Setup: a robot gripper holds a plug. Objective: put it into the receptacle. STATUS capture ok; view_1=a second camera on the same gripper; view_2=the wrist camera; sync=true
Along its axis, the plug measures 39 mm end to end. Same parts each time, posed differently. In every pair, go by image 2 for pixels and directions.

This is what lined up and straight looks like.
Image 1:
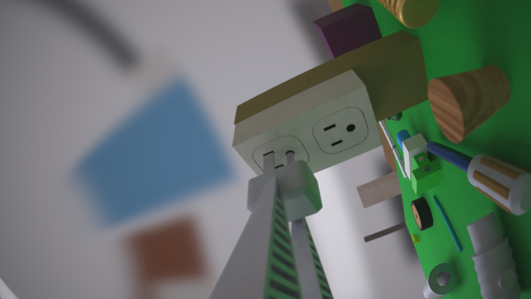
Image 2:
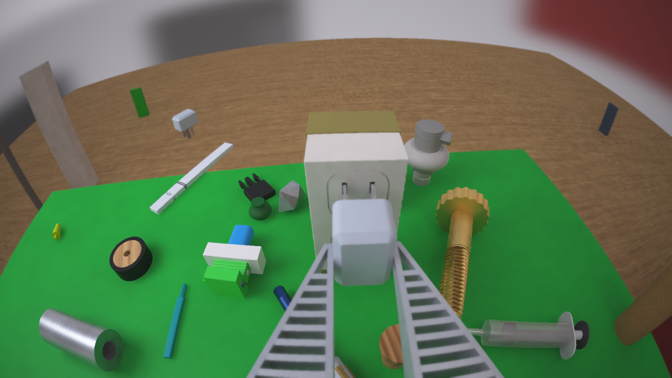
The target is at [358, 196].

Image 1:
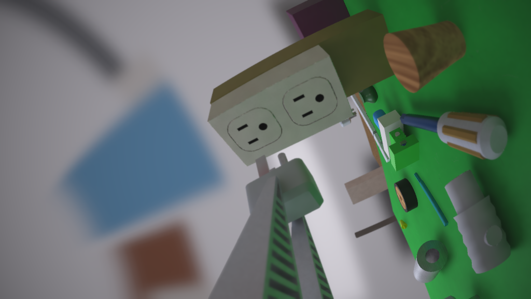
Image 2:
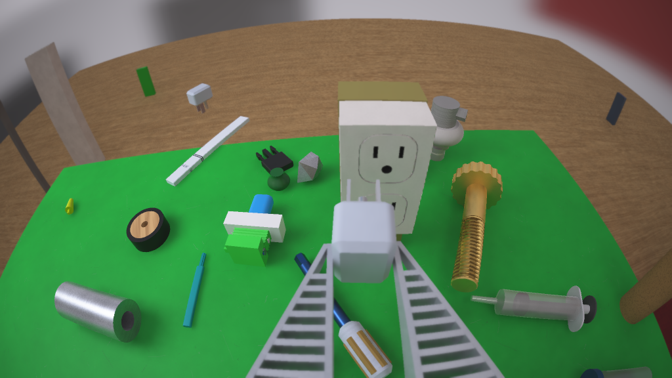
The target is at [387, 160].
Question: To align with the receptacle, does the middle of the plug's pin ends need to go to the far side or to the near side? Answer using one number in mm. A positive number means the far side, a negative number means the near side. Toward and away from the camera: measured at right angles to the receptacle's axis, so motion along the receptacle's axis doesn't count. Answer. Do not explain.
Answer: -2
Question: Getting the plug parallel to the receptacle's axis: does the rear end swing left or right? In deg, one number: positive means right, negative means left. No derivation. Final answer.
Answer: 3.1
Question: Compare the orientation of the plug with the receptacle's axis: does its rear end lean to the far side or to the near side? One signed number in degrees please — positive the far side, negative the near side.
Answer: 5.5
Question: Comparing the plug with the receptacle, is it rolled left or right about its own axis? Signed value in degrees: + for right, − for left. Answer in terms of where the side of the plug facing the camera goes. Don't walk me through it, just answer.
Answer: -0.1
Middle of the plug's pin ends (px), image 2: [362, 190]
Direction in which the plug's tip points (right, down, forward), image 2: [0.05, -0.77, 0.64]

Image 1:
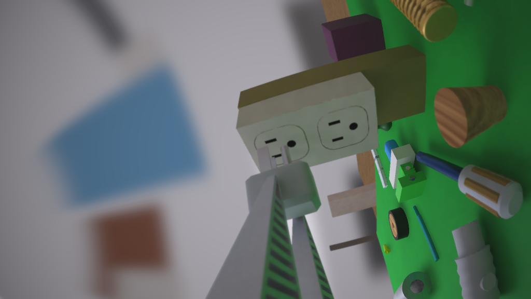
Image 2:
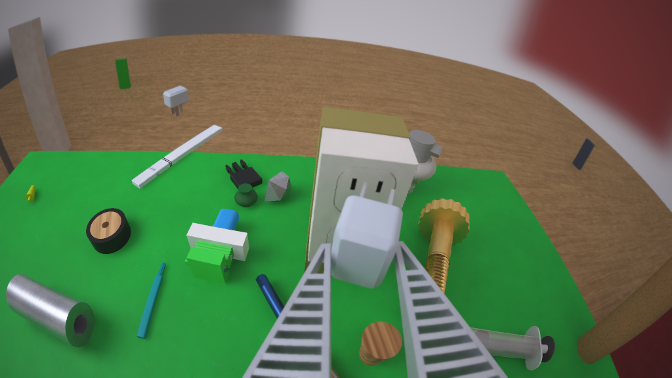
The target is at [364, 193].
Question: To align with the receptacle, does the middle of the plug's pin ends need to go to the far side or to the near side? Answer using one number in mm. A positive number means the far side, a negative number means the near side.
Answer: 2
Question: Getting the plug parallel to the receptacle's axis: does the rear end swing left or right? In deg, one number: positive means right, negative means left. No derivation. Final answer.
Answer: 15.5
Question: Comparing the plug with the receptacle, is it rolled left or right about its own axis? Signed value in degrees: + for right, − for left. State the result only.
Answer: -1.6
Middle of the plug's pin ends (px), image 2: [376, 198]
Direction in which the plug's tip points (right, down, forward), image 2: [0.26, -0.64, 0.72]

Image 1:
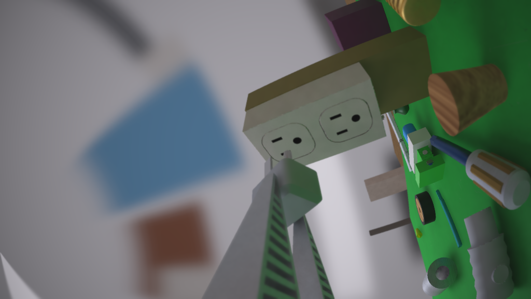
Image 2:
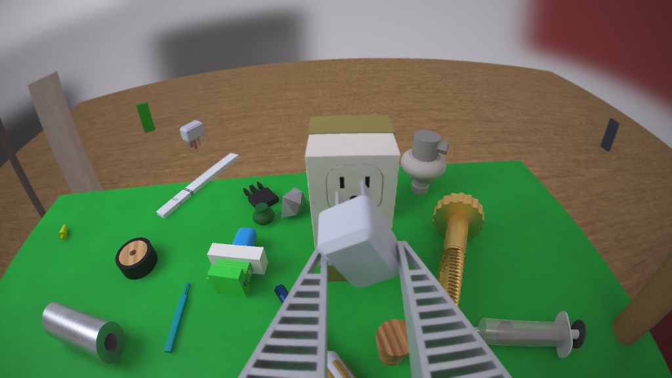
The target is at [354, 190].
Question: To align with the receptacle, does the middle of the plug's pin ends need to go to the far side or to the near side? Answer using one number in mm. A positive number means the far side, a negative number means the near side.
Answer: 5
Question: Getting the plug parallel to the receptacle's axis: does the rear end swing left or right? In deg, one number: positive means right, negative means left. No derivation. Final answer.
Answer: -0.5
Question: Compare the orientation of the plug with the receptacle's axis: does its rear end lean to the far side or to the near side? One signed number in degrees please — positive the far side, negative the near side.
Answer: 3.9
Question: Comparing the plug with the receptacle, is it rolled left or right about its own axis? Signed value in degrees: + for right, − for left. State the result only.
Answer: -27.6
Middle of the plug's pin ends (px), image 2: [357, 197]
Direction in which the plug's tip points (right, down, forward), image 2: [-0.01, -0.65, 0.76]

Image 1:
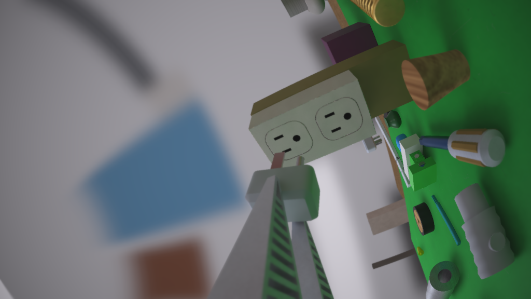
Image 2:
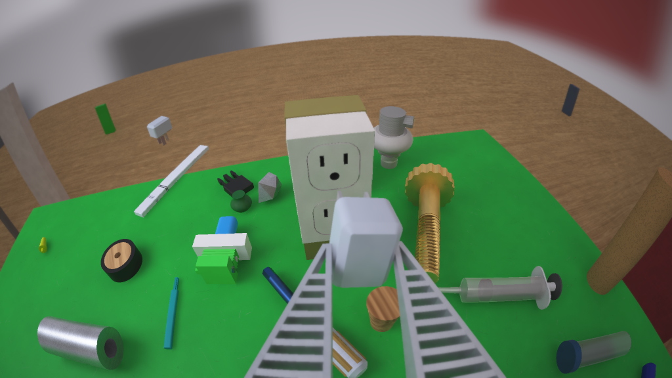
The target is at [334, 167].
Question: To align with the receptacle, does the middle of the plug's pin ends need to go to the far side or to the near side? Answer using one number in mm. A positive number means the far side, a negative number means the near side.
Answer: -3
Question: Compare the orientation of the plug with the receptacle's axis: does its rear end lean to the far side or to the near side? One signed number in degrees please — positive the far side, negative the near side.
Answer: -9.6
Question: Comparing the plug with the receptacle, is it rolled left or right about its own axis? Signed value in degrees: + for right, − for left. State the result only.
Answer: 10.2
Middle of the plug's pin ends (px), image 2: [350, 205]
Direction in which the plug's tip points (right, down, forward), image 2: [-0.13, -0.50, 0.86]
